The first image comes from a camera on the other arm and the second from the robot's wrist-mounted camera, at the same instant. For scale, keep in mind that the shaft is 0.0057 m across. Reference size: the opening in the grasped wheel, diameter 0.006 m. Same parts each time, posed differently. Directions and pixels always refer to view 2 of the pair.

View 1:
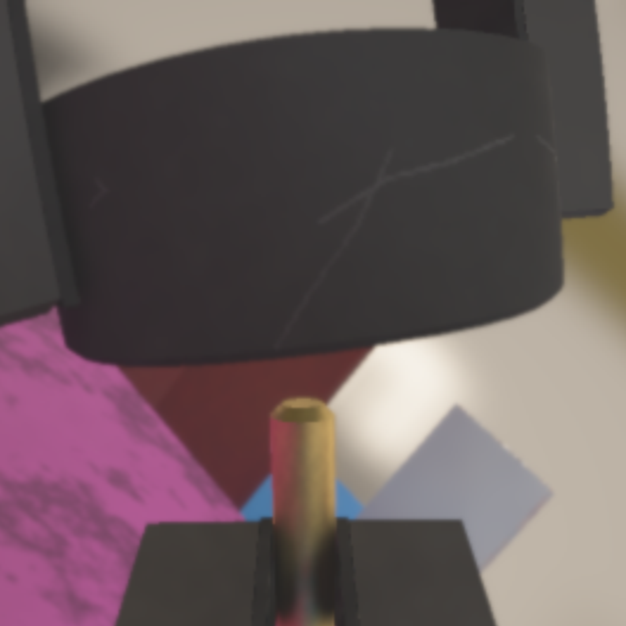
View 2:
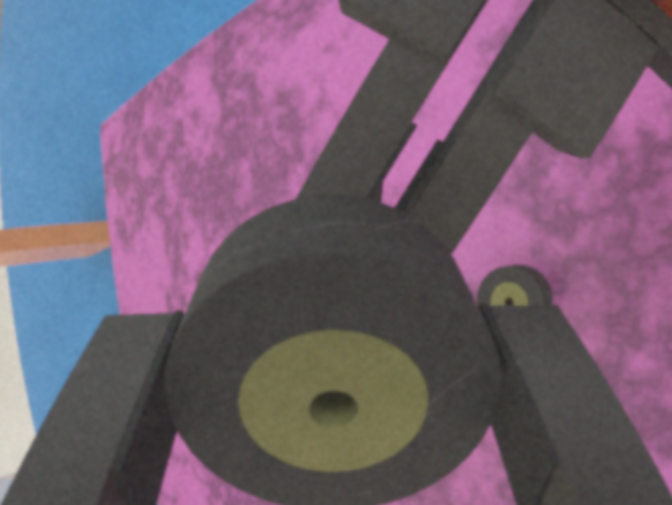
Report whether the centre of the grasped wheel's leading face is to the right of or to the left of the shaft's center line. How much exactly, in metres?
0.000 m

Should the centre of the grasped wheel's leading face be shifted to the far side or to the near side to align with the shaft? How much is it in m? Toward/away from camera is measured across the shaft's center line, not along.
far side, 0.002 m

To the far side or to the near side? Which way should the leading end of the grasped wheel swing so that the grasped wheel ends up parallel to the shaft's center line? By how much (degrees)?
near side, 2°

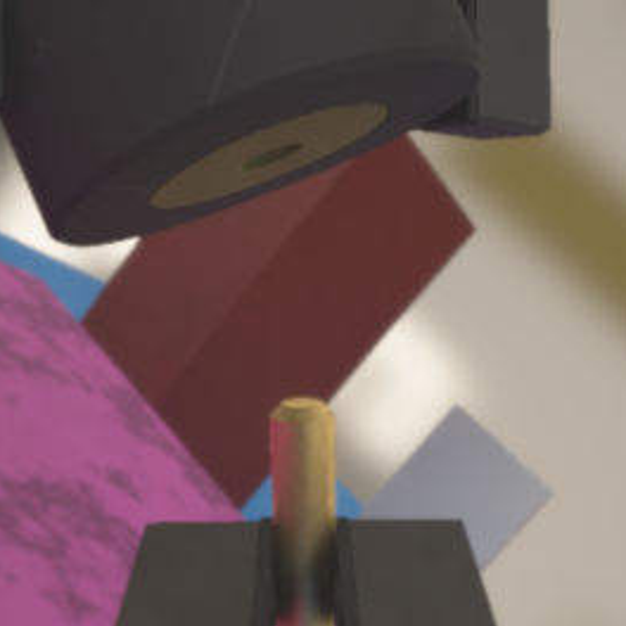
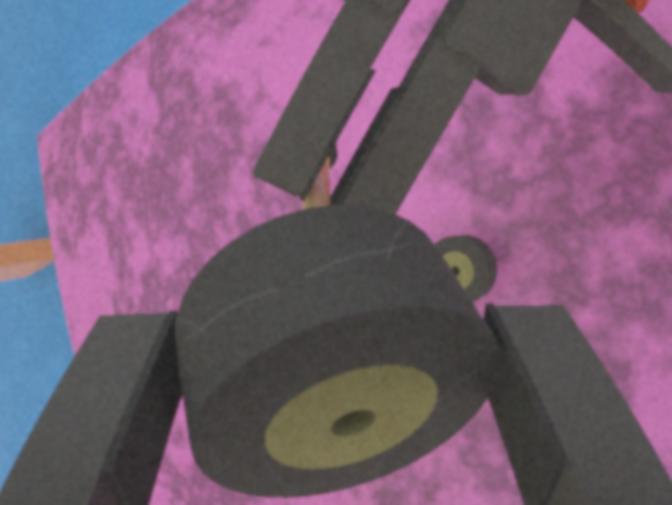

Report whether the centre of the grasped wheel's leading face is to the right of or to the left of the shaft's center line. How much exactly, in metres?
0.000 m

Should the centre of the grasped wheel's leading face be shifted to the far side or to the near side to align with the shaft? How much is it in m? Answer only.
near side, 0.005 m

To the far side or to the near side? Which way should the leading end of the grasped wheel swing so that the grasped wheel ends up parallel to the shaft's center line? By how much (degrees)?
far side, 14°

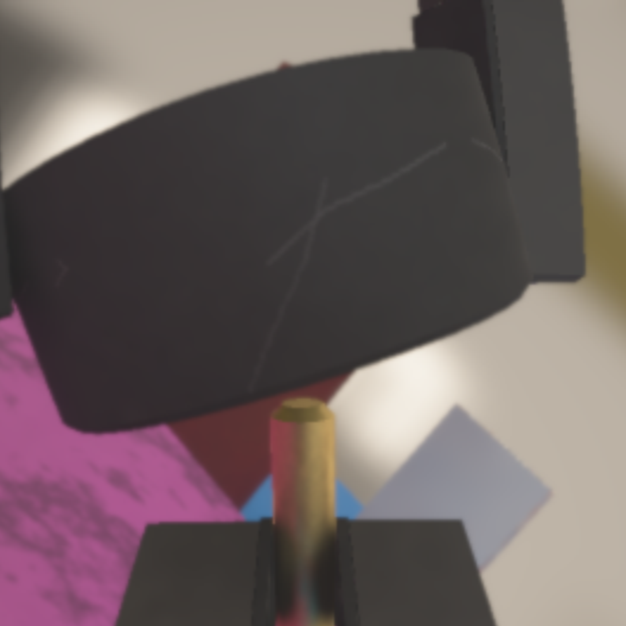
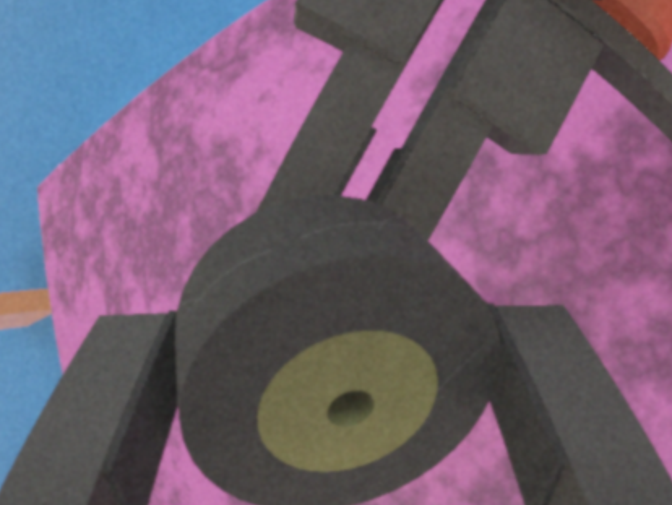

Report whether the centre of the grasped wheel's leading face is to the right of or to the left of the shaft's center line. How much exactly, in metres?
right, 0.001 m

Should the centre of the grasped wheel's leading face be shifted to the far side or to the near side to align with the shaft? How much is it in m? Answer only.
far side, 0.001 m

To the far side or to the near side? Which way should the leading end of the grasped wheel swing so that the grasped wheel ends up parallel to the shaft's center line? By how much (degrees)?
far side, 7°

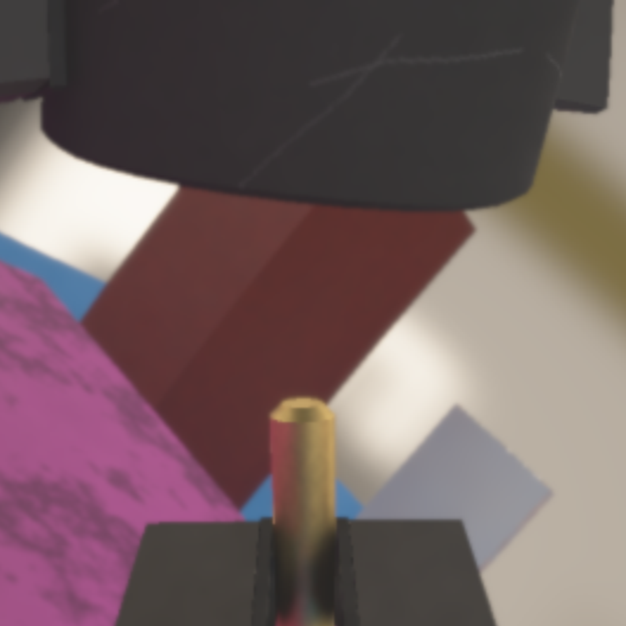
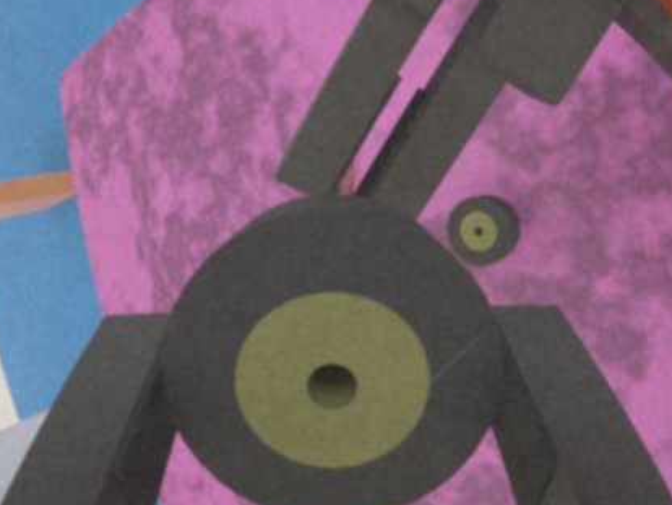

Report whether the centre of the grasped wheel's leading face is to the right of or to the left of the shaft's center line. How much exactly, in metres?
0.000 m

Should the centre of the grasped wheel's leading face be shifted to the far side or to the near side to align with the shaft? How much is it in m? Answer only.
near side, 0.001 m

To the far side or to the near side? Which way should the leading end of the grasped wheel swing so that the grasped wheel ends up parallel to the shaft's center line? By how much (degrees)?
near side, 21°
